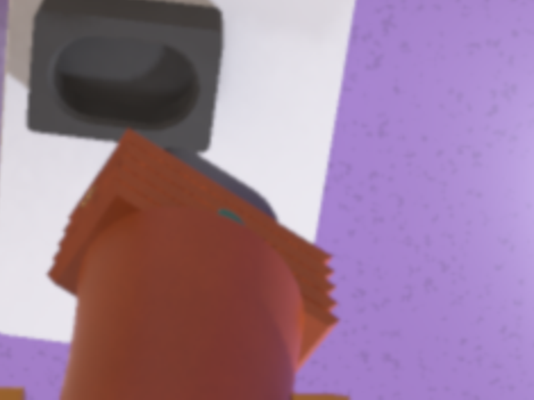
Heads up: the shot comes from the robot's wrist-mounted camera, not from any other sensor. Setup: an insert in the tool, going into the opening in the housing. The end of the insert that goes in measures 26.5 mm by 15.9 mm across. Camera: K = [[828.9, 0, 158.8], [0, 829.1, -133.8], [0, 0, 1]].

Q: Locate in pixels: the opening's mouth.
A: (123, 82)
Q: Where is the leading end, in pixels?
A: (202, 206)
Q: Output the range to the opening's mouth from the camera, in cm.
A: 16.6 cm
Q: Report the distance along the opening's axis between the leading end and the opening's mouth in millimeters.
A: 29 mm
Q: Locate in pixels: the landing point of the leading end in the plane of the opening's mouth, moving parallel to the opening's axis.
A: (202, 111)
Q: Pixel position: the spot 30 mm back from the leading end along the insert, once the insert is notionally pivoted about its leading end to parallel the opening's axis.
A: (200, 357)
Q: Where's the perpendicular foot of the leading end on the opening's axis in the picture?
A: (104, 171)
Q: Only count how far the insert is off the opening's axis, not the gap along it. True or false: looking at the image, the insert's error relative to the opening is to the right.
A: True
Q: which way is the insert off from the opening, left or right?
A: right
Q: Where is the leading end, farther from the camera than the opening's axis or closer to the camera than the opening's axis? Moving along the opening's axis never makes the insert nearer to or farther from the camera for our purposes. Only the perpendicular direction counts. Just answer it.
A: farther
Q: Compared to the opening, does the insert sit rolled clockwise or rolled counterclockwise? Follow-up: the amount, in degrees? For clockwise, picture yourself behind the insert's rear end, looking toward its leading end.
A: clockwise, 25°
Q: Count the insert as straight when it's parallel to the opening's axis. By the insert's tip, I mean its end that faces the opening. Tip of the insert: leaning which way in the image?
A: Right
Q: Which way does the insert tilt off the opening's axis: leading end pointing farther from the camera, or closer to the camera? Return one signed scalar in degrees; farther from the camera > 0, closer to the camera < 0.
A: 0
